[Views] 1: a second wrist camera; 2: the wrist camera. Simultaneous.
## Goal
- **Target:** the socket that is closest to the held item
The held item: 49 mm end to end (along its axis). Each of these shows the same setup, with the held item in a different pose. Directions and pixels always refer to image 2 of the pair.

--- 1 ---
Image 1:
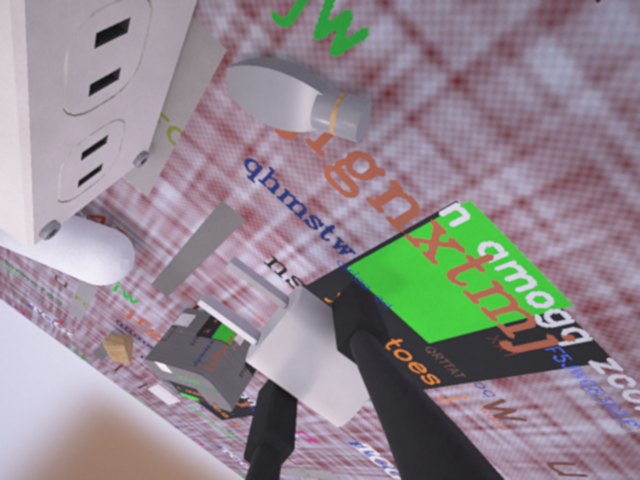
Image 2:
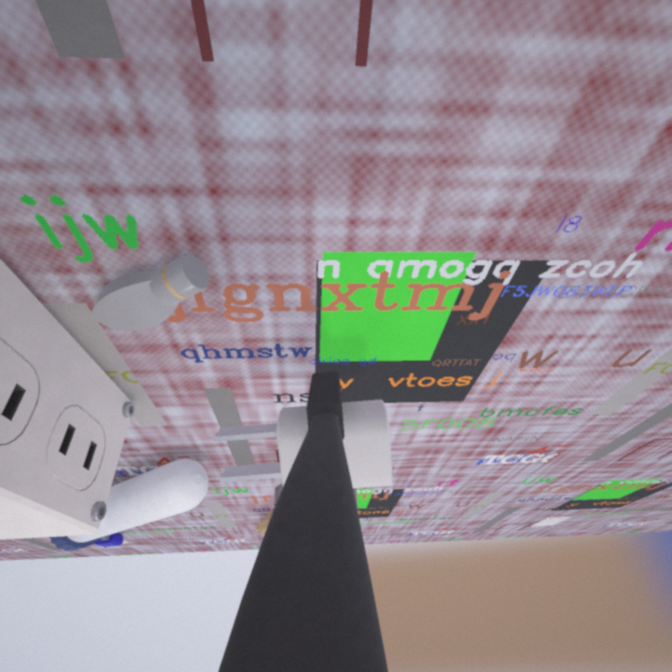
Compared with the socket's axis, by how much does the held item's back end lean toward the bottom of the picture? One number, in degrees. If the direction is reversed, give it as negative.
-1
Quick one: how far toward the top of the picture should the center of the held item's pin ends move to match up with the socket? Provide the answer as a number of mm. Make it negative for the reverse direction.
4
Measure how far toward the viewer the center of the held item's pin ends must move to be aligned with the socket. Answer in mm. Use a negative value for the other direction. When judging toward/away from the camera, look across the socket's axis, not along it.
-2
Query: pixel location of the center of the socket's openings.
(79, 447)

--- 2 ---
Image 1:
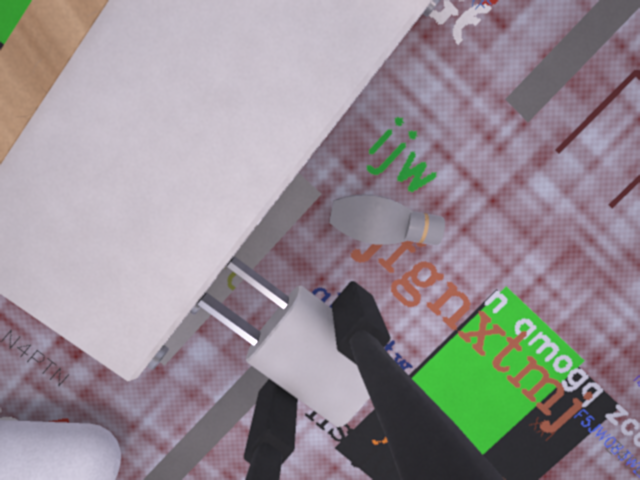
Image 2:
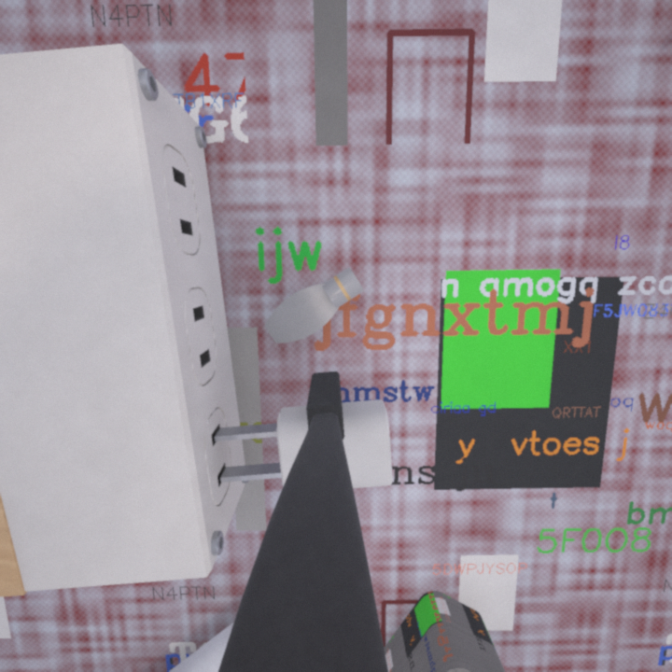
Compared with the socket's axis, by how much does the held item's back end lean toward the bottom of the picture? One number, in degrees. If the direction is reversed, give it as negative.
0
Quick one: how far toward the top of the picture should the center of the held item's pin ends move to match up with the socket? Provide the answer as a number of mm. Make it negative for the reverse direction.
0
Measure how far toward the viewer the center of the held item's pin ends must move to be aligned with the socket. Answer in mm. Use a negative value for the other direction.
0
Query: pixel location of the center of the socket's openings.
(219, 454)
